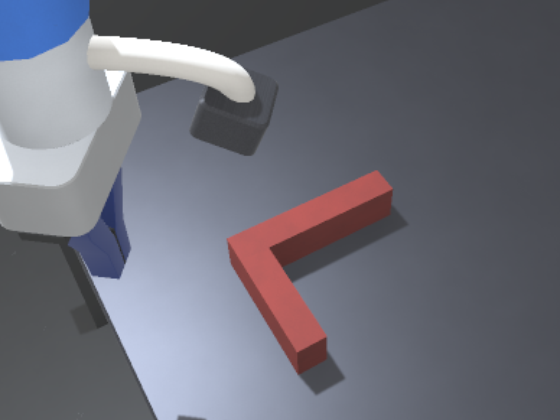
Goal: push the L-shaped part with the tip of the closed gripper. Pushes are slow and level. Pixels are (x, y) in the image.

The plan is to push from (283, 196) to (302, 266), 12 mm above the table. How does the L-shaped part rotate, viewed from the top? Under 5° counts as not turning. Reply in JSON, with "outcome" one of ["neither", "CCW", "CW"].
{"outcome": "neither"}
